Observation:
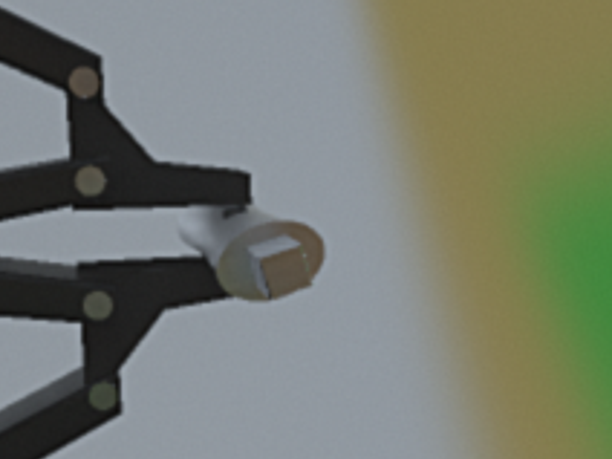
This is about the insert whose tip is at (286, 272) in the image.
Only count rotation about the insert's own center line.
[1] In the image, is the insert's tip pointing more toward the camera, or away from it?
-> toward
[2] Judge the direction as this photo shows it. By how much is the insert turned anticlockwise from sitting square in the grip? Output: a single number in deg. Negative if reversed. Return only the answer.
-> 16
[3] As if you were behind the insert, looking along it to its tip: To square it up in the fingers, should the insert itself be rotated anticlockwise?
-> yes
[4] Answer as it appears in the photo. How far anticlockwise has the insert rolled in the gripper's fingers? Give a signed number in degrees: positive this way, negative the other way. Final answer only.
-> 16
